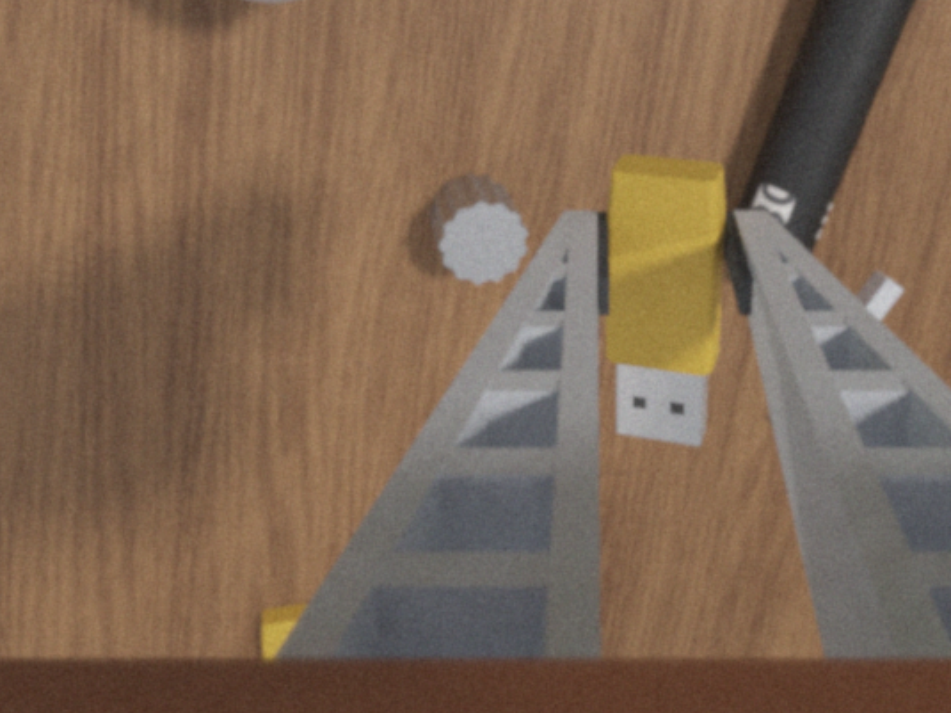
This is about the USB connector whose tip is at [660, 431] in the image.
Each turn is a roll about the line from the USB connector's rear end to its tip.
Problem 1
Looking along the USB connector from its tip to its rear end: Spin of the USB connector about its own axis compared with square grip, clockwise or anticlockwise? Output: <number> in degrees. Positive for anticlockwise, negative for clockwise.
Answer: 15
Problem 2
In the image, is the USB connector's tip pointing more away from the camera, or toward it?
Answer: away
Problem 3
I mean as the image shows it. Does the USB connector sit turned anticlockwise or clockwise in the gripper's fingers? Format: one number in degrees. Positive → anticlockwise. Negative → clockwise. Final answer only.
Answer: -15
